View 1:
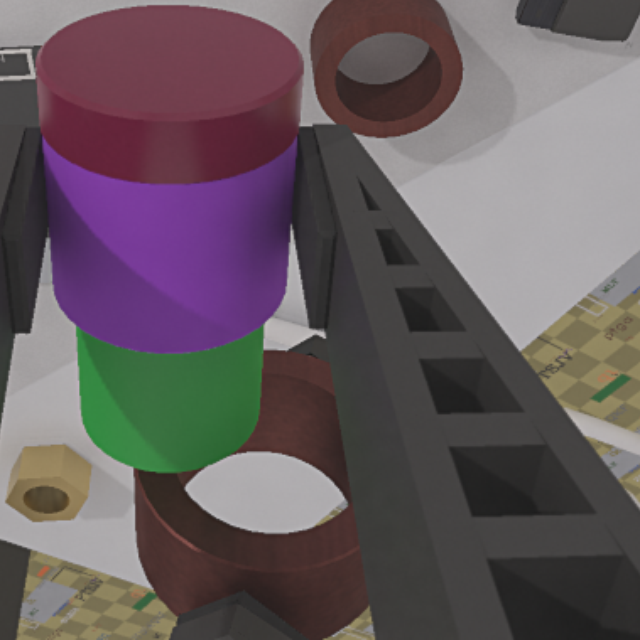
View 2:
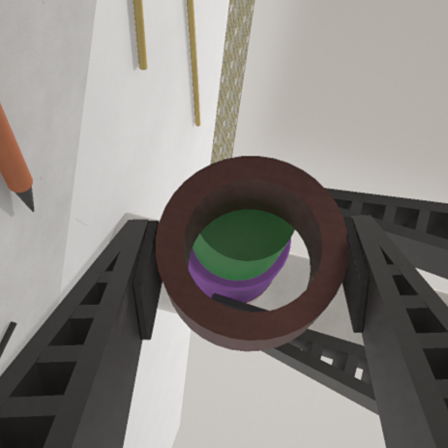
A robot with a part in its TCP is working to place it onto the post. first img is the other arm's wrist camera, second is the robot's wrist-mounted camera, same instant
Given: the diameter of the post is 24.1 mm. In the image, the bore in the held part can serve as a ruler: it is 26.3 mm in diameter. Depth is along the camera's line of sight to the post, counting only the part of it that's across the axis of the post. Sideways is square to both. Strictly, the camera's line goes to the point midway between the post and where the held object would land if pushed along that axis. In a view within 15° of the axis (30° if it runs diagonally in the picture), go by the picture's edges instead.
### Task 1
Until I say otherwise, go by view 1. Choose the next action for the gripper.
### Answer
Tilt the part's rear end 4.7° closer to the camera, pivoting on its leading end. Move the part 14 mm left and 4 mm farther from the camera. Then guide it straight on.
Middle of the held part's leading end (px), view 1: [270, 446]
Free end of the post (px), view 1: [170, 403]
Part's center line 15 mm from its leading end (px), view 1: [264, 516]
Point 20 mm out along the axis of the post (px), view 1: [170, 506]
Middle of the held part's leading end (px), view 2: [250, 266]
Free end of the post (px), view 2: [246, 210]
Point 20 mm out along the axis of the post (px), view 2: [258, 178]
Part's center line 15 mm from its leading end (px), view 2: [253, 246]
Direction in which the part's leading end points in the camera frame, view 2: [-0.12, 0.32, 0.94]
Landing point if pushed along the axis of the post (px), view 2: [248, 270]
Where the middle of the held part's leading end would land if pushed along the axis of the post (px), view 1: [271, 427]
